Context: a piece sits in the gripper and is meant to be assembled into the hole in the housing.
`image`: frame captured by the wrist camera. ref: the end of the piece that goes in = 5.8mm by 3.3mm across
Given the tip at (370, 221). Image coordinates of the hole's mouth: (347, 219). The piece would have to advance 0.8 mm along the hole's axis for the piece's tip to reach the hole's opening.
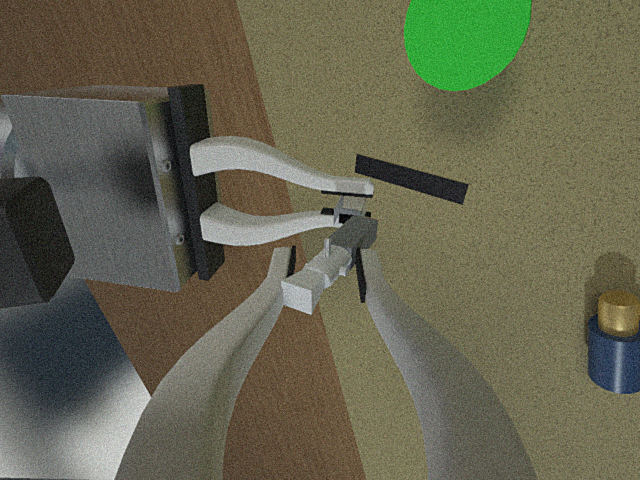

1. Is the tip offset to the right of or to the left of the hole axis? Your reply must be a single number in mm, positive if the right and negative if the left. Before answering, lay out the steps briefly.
Tip at (370, 221), hole at (347, 219)
Gap along the axis ≈ 0.8 mm
Pushed straight in, it lands at (371, 220)
Its miss has a component of 22.9 px to the right
Scale that way ≈ 2.5 px/mm
Offset = 22.9 / 2.5 = 9.2 mm
=> 9.2
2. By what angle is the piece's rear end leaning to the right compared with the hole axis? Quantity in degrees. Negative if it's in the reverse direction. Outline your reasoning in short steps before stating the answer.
Tip at (370, 221)
50 mm back along its center line: (309, 284)
If it were straight, that would be at (350, 294)
The difference has a component of 42.3 px to the left
At about 3.59 px/mm, that's 42.3 / 3.59 = 11.8 mm
Its rear end leans asin(11.8 / 50) = 14° that way, so its tip points to the right
=> -14
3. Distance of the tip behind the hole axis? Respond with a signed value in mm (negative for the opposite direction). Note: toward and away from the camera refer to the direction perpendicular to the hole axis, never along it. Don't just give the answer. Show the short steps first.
Tip at (370, 221), hole at (347, 219)
Gap along the axis ≈ 0.8 mm
Pushed straight in, it lands at (371, 220)
Its miss has a component of 6.6 px toward the viewer
Scale that way ≈ 2.27 px/mm
Offset = 6.6 / 2.27 = 2.9 mm
=> -2.9
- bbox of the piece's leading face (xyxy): [363, 215, 378, 226]
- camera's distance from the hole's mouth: 14.4 cm
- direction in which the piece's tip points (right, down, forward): [0.46, -0.40, 0.79]
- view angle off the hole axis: 25 degrees
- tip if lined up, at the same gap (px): (346, 220)
